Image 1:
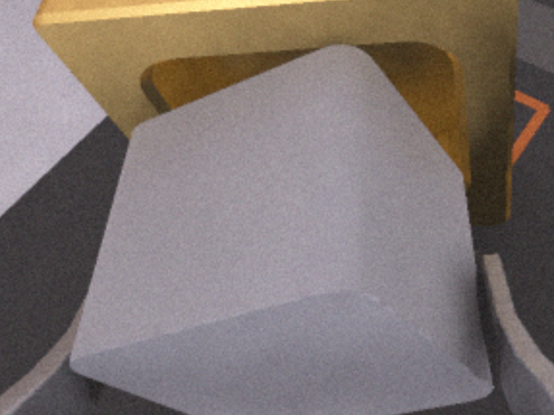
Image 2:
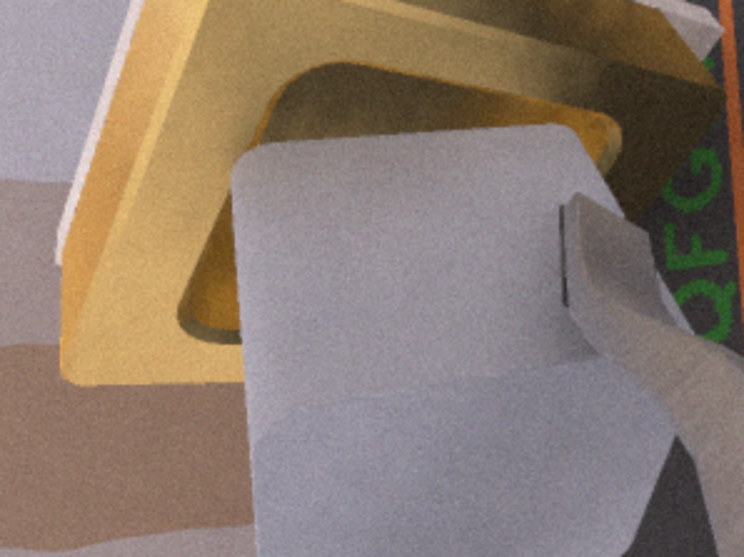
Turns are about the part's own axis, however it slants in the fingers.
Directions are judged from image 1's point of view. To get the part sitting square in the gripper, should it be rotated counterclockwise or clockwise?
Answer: Clockwise

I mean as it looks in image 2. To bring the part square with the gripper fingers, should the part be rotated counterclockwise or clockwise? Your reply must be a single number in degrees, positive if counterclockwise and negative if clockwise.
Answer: -26

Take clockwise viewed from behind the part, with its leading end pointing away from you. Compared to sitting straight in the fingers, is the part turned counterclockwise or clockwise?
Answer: Counterclockwise

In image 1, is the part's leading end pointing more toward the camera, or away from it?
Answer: Away

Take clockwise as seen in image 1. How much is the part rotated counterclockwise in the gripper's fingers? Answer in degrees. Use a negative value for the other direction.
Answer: 26

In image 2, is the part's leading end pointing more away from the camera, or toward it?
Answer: Away
